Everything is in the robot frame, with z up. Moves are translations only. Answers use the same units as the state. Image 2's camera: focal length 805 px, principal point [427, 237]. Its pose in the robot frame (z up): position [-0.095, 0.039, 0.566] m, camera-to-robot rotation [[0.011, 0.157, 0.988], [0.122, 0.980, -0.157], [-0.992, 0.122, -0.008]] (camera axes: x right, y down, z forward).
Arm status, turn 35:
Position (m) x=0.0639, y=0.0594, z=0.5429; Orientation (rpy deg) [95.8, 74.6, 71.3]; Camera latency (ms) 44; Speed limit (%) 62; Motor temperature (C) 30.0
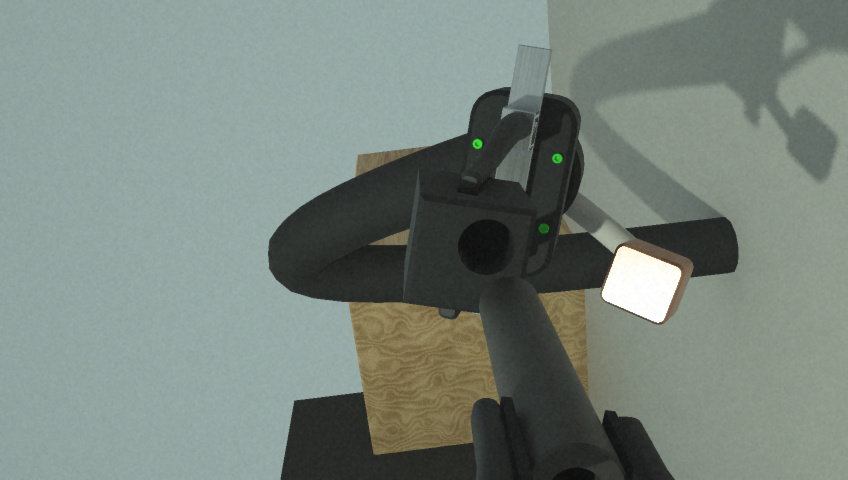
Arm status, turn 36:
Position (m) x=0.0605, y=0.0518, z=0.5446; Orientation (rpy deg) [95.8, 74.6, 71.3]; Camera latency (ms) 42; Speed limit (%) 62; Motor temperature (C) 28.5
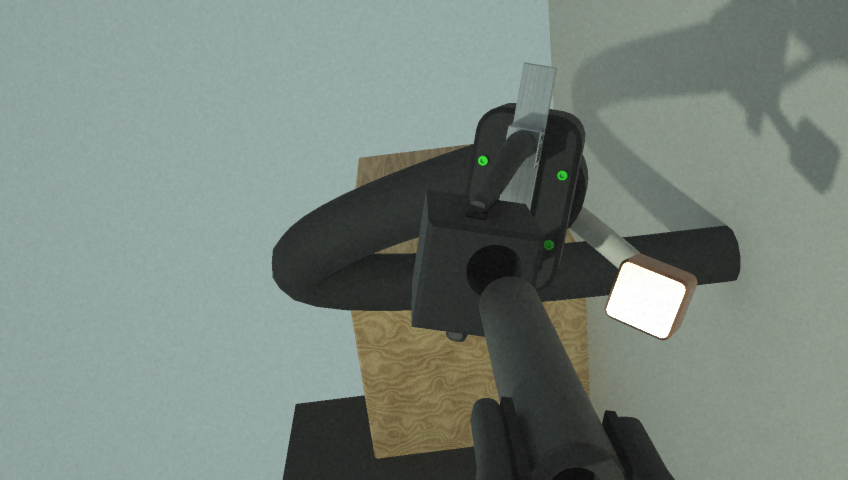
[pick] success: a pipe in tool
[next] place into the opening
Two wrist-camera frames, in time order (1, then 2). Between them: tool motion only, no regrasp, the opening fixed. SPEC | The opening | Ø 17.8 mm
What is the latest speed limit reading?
62%
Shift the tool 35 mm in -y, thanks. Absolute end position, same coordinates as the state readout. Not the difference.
x=0.0605, y=0.0168, z=0.5446
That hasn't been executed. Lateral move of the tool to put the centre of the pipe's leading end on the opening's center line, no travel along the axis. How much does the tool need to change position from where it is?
x=-0.0016, y=-0.0038, z=0.0020
